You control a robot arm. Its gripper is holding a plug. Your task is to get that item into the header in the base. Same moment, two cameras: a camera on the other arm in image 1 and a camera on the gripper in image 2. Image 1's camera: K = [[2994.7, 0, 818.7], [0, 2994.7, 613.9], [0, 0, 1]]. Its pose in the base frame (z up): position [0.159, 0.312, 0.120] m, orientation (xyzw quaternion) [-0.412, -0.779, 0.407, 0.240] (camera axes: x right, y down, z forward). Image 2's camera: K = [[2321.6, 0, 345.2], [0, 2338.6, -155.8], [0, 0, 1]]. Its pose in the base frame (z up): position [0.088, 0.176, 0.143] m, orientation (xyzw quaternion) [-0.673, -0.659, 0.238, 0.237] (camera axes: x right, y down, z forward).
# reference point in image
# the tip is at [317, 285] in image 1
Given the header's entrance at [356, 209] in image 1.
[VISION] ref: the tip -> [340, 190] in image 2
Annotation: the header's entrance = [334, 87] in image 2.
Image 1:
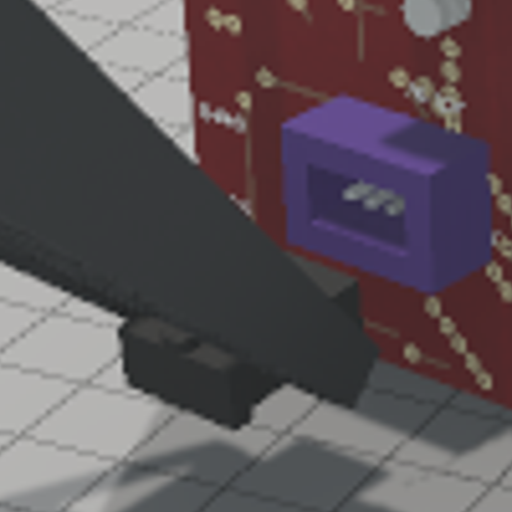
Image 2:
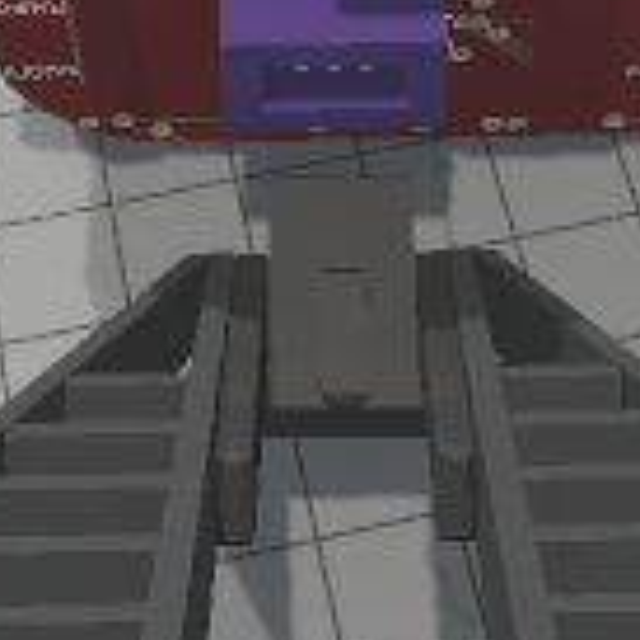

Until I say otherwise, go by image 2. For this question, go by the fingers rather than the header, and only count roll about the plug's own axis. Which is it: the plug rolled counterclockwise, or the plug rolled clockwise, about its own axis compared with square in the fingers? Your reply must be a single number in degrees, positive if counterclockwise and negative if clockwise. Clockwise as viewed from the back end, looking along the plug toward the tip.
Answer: -1
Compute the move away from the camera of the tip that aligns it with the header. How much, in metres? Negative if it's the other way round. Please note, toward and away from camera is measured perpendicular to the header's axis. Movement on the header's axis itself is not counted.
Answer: -0.0042
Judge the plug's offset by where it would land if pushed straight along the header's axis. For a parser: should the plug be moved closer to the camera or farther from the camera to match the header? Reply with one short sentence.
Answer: It should be moved closer to the camera.
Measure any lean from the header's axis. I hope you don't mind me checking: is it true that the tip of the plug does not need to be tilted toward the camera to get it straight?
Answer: Yes
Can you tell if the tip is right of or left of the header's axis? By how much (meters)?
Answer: 0.0002 m right
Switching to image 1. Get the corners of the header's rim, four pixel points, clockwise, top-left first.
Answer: [306, 162], [404, 196], [406, 257], [310, 222]
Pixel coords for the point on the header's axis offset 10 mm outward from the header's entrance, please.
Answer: [265, 258]
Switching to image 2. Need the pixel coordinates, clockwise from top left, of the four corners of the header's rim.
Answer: [258, 67], [409, 64], [408, 107], [261, 110]
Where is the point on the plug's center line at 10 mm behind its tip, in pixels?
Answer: [342, 340]
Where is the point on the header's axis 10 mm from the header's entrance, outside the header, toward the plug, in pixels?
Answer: [337, 226]
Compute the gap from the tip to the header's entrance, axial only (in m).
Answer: 0.0050
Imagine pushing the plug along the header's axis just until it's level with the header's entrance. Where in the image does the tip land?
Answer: [338, 123]
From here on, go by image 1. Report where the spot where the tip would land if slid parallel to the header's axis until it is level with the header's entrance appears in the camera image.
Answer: [361, 260]
